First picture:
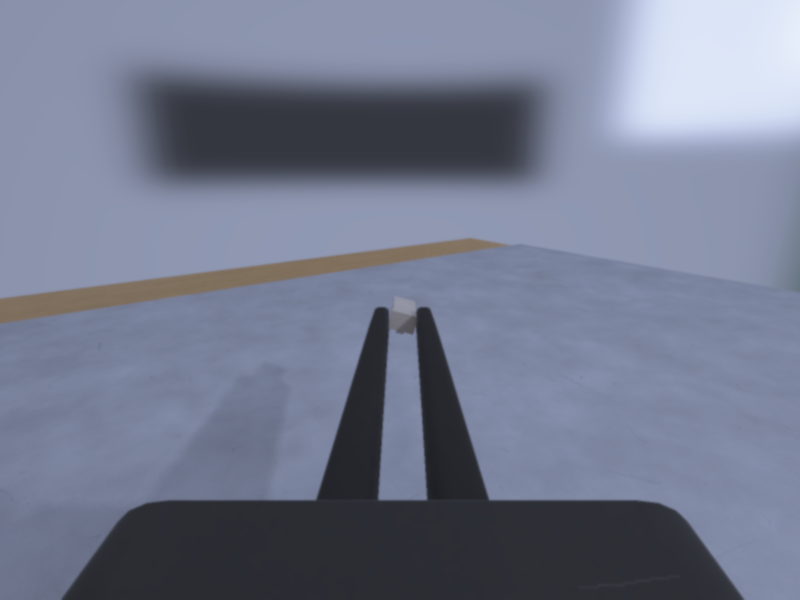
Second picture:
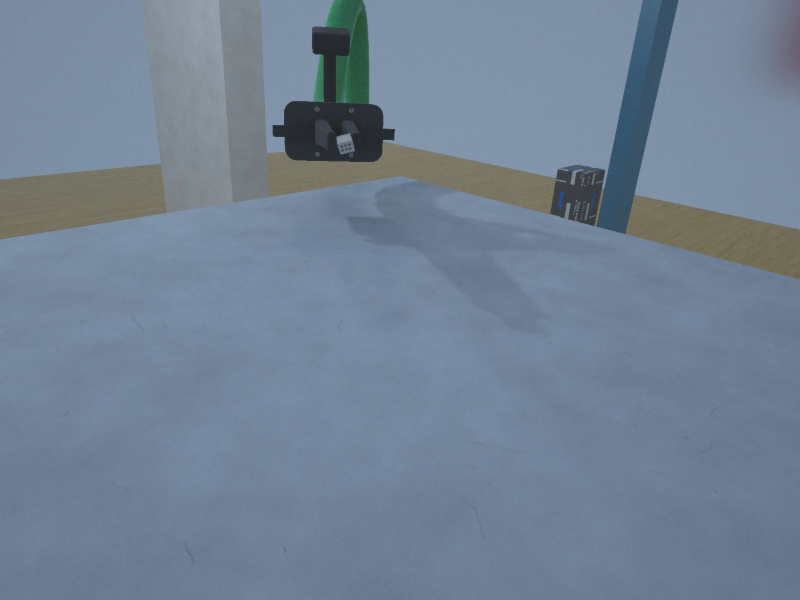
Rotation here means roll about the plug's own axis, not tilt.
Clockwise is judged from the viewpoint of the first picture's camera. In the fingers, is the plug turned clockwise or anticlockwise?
clockwise
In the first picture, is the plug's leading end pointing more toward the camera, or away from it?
away
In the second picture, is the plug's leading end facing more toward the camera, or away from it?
toward
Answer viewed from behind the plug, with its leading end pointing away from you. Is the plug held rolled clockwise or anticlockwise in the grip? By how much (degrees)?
clockwise, 15 degrees
